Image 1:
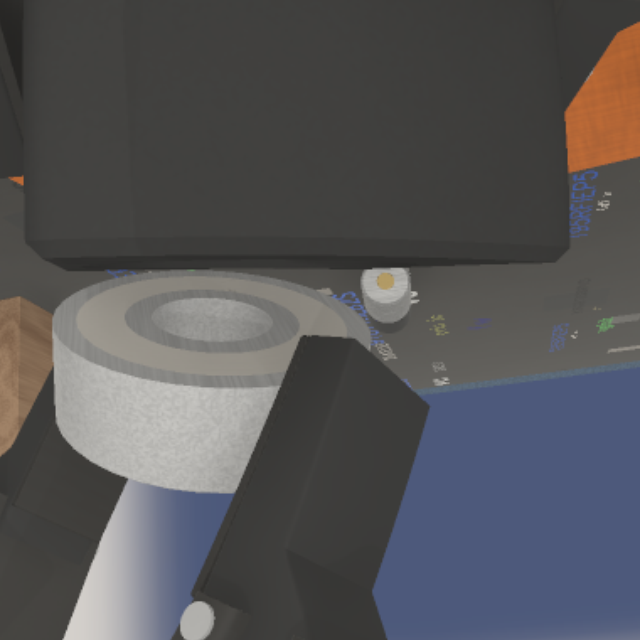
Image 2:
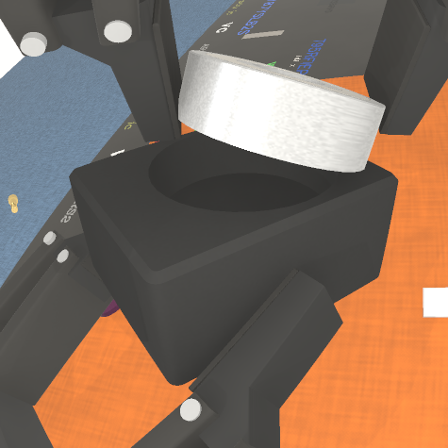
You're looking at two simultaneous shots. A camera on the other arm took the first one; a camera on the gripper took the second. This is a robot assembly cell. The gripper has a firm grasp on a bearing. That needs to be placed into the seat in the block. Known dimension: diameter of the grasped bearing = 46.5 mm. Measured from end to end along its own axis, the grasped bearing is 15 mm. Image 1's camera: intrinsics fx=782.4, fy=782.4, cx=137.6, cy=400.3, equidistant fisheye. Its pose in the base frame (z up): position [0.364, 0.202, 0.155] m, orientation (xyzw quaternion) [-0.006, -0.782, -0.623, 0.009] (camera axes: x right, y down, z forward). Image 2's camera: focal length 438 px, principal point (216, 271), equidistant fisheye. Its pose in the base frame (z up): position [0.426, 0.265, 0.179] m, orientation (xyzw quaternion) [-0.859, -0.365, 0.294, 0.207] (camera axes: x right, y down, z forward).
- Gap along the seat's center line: 0.76 cm
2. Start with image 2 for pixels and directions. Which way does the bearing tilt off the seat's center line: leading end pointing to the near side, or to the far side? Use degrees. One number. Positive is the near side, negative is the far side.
11
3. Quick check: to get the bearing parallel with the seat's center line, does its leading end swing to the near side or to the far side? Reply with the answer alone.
Far side
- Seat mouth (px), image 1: (250, 264)
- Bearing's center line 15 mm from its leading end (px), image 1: (207, 409)
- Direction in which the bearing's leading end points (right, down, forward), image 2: [-0.23, 0.84, 0.50]
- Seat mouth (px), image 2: (243, 161)
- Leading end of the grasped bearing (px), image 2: (272, 134)
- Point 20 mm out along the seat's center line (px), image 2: (240, 84)
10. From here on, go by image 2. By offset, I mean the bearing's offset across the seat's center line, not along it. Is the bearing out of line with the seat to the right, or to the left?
right
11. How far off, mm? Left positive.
-7.1 mm
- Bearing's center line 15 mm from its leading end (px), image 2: (288, 74)
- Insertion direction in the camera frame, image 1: [-0.02, -0.99, -0.15]
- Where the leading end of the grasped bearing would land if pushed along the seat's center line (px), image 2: (271, 162)
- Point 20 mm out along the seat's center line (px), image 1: (250, 407)
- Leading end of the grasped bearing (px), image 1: (212, 318)
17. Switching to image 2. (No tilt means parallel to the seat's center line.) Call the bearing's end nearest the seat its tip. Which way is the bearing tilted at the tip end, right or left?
Left
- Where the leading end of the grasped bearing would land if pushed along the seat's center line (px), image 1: (211, 266)
